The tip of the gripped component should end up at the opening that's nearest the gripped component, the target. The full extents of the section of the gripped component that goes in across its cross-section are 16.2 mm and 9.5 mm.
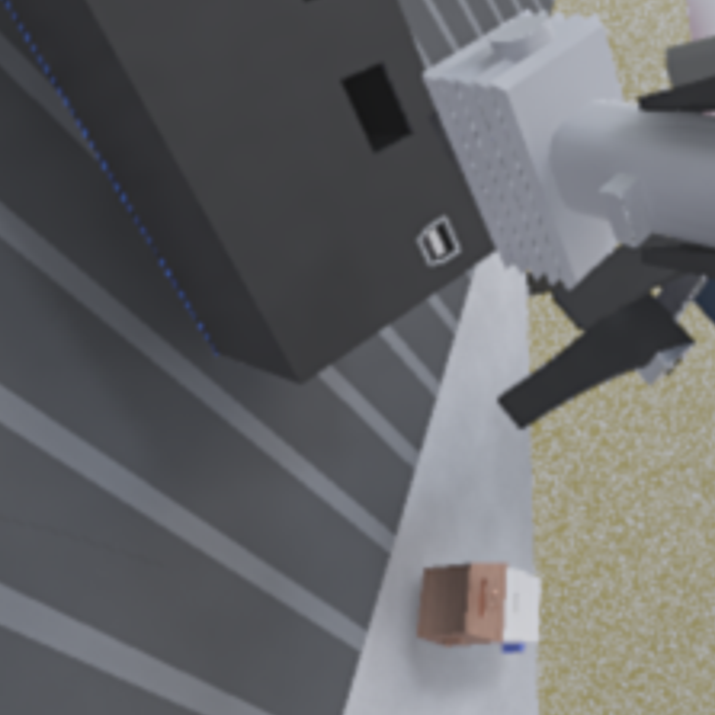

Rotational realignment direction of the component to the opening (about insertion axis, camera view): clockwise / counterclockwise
clockwise

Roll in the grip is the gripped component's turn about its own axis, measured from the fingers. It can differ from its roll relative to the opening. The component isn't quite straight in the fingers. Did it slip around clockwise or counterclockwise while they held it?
It slipped around counterclockwise, 32.3 degrees.

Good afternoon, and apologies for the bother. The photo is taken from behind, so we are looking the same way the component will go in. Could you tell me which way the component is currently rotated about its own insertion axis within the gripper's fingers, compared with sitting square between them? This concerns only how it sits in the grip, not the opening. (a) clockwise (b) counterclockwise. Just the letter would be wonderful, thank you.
b

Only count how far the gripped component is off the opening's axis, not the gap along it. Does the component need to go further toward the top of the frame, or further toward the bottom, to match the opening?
Further toward the top

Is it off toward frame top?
No

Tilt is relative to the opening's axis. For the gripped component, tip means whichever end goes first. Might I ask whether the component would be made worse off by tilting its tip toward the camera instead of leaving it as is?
Yes

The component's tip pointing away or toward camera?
toward

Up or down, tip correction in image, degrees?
Down 8.4°

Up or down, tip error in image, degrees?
Up 8.4°
